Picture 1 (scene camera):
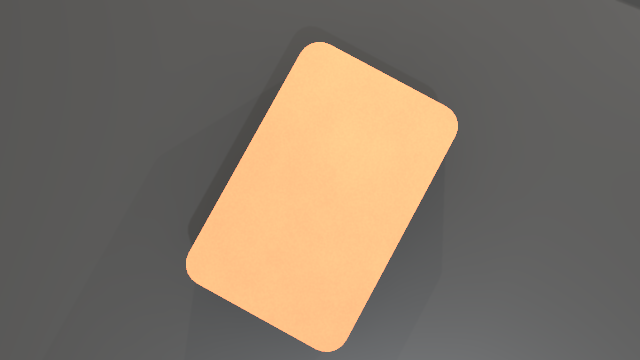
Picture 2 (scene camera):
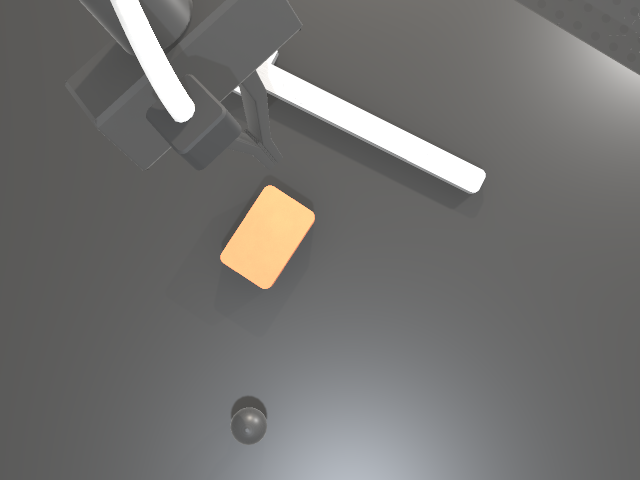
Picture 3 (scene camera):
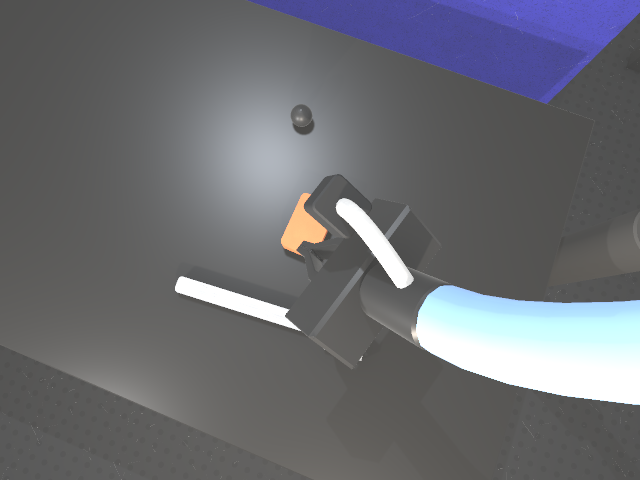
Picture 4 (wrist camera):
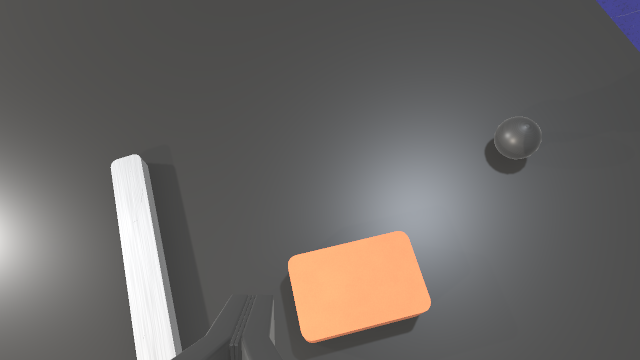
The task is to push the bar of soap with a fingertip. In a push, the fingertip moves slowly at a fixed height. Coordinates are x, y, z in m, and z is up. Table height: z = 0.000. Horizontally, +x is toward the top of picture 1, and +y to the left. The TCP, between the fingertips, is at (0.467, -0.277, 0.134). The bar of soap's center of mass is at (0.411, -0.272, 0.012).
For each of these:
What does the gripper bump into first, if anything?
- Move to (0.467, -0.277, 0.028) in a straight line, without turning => Nothing
